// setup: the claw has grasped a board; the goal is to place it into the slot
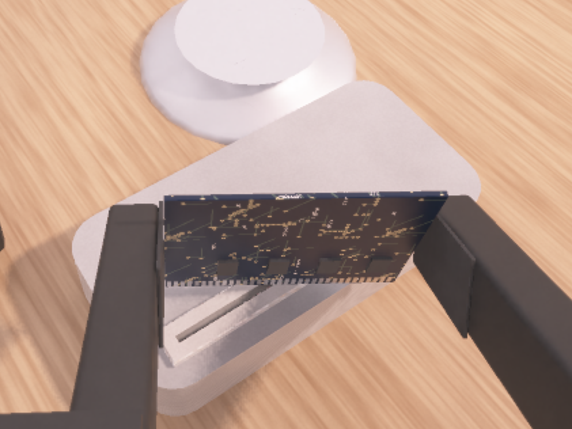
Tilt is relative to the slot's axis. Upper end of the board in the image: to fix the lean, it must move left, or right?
left
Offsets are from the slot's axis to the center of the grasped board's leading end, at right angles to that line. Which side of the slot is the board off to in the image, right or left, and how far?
Right, 1.4 mm
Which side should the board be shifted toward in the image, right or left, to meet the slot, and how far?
Left, 1.4 mm
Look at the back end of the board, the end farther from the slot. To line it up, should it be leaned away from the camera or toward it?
Away
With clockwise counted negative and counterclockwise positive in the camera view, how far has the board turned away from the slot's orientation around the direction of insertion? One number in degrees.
-30°
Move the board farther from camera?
Yes
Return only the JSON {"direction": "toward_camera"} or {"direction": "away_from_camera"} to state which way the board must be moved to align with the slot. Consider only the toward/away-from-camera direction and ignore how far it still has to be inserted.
{"direction": "away_from_camera"}
